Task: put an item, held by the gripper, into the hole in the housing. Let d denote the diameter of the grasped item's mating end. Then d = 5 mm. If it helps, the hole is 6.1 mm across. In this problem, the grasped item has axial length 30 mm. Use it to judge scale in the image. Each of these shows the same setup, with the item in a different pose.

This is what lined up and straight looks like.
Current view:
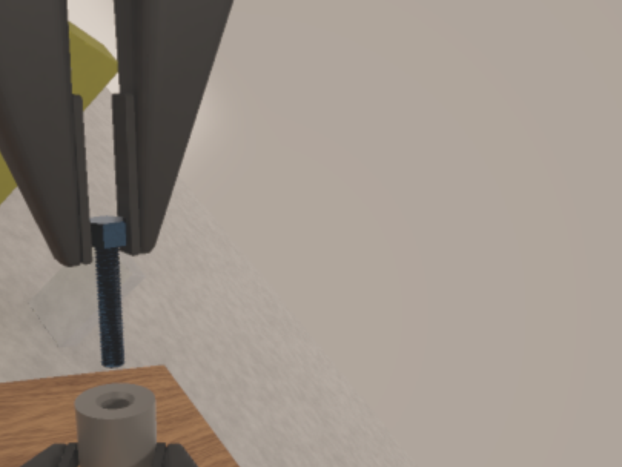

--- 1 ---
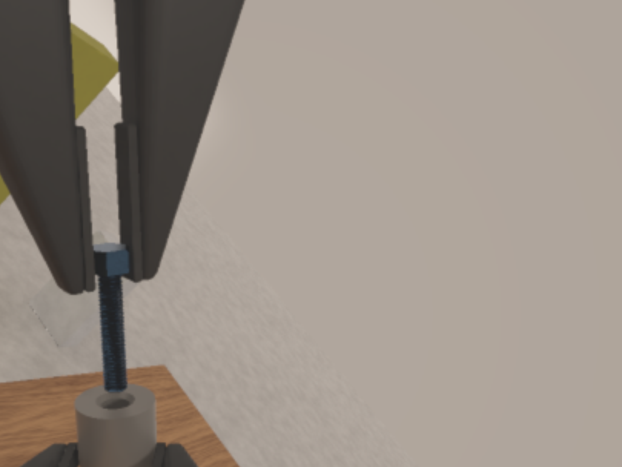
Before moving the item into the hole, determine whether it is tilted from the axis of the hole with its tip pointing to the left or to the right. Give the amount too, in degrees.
0°
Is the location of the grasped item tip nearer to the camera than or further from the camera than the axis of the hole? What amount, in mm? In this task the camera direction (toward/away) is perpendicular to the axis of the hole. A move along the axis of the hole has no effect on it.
Nearer, 0.2 mm
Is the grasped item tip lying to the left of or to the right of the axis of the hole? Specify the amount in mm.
Right, 0.3 mm
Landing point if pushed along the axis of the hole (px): (116, 400)
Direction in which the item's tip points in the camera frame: [0.00, 0.94, 0.33]
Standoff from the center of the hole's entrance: 2.9 mm
